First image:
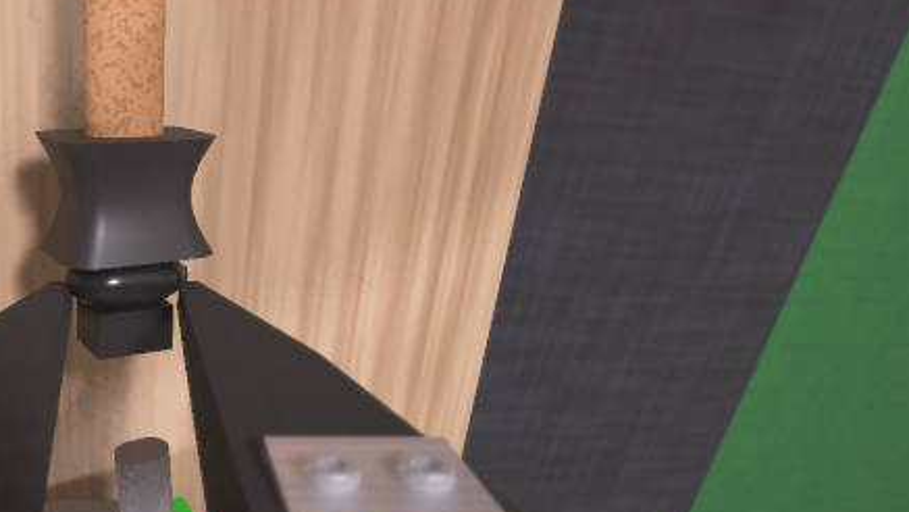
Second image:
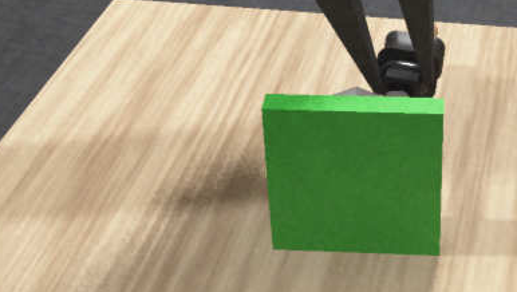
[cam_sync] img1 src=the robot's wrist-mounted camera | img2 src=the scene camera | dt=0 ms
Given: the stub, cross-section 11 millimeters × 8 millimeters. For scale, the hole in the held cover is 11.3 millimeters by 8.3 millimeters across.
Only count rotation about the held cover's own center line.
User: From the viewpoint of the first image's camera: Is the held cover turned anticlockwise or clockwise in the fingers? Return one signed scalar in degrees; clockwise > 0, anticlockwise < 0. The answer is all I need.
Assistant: -22
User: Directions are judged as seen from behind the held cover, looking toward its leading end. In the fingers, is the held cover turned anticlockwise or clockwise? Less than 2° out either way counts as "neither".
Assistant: anticlockwise
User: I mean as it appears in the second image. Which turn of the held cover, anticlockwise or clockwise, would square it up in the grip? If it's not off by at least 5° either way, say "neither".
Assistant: anticlockwise
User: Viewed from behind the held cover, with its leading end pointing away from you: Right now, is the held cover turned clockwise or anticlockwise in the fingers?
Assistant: anticlockwise
